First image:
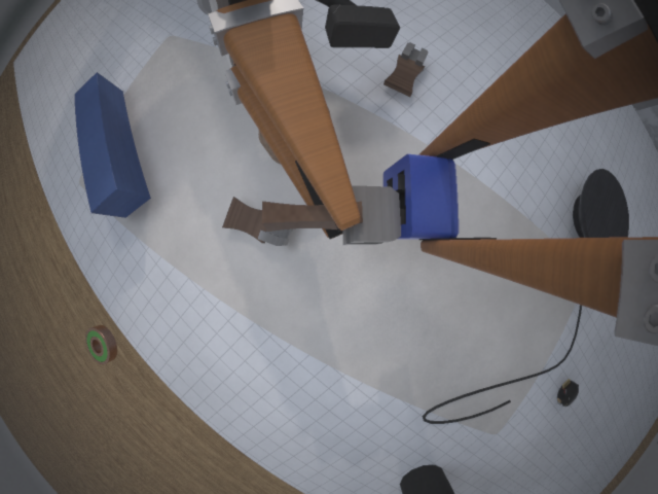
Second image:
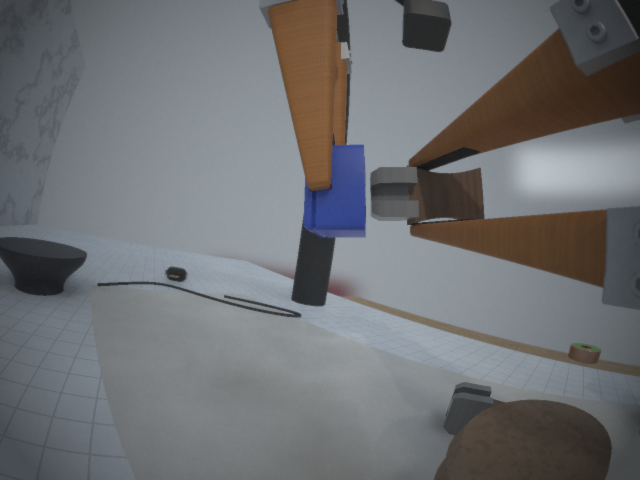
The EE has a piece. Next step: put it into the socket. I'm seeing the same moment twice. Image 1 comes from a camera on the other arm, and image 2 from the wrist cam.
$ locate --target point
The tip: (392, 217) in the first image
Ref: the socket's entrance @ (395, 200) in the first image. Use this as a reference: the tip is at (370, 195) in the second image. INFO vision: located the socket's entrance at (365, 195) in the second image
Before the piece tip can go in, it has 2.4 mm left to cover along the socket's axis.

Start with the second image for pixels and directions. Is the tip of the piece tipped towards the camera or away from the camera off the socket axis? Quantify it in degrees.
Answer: Towards, 1°
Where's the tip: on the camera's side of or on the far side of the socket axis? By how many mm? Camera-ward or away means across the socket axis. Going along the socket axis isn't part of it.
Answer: Far side, 9 mm
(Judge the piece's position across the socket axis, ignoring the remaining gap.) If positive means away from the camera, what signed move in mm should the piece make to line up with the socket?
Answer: -9 mm
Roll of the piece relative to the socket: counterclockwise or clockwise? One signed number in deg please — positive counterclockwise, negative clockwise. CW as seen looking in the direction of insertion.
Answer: 4
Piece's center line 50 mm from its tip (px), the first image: (279, 217)
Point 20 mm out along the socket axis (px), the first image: (353, 198)
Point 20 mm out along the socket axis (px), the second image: (409, 195)
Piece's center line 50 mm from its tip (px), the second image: (469, 196)
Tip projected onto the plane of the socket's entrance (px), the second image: (365, 195)
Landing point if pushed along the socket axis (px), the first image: (397, 218)
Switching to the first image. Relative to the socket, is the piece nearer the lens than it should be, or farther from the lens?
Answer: Nearer
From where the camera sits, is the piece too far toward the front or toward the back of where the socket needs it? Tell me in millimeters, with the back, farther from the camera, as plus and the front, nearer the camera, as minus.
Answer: -3 mm
